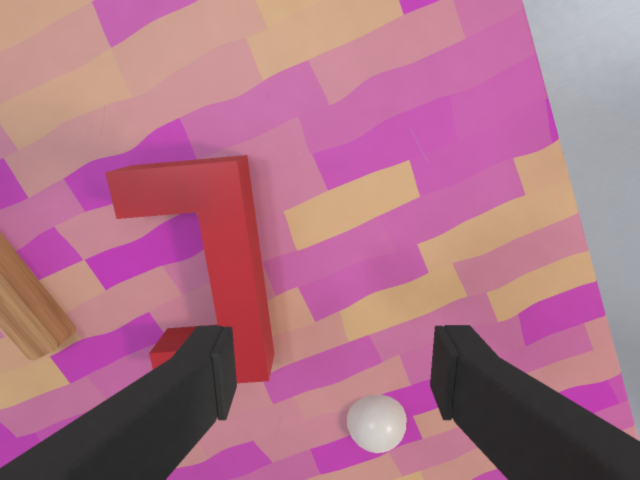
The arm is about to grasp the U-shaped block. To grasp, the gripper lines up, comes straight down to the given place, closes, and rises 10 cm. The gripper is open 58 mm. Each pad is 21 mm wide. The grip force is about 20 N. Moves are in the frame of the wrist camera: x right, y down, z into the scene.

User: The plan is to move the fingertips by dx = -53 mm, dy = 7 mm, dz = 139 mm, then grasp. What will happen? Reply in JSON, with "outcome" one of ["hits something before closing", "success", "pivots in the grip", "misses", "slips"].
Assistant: {"outcome": "success"}
